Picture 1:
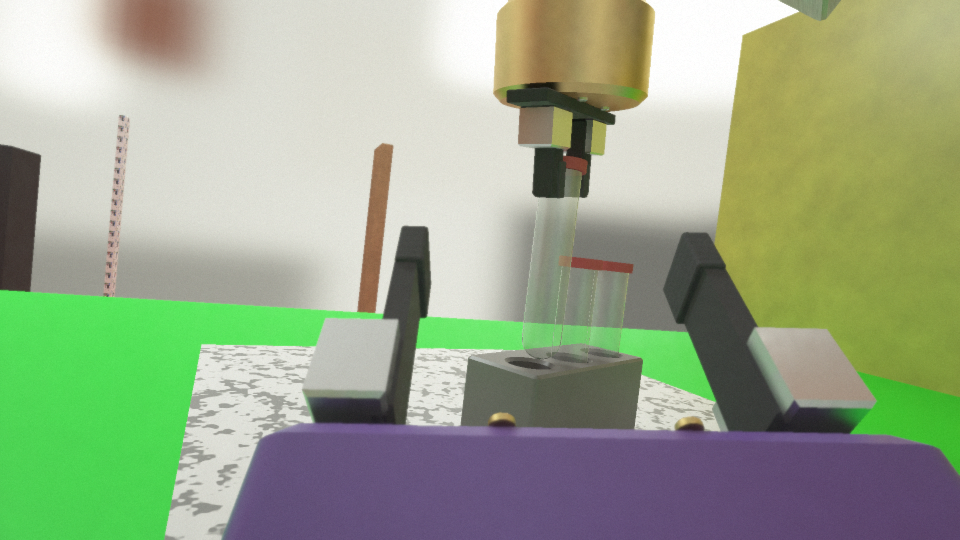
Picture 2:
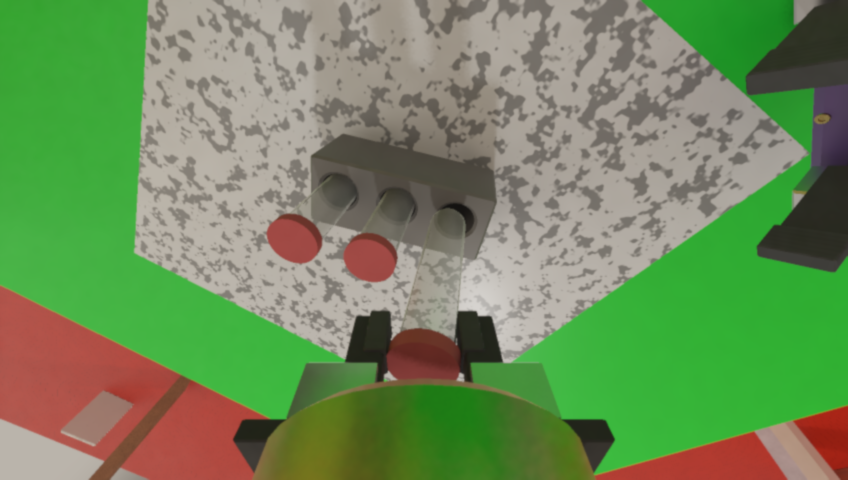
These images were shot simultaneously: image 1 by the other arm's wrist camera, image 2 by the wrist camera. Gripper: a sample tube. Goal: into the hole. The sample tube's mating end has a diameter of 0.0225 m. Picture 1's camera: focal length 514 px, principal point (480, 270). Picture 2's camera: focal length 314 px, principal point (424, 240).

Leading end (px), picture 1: (539, 358)
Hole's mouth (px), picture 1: (529, 362)
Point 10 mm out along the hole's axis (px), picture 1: (531, 345)
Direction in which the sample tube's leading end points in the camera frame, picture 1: [-0.11, 0.99, 0.04]
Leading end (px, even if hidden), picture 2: (449, 218)
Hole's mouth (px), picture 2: (455, 221)
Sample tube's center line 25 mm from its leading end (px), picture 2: (445, 238)
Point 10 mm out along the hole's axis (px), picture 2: (454, 228)
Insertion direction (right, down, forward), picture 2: [0.15, -0.53, 0.83]
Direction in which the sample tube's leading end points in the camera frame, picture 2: [0.15, -0.53, 0.83]
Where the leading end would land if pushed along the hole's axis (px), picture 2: (449, 216)
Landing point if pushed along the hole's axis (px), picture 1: (538, 363)
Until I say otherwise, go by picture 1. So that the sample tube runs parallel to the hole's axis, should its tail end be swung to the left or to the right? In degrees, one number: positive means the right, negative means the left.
0
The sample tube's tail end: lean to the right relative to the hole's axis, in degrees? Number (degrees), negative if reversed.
0
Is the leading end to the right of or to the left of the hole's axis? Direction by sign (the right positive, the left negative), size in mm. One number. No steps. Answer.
+5.0
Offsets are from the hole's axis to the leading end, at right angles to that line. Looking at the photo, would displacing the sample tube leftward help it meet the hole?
Yes
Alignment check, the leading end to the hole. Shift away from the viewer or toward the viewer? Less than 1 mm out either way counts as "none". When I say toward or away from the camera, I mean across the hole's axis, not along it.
Toward
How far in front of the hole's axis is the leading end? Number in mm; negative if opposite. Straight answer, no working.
-2.4
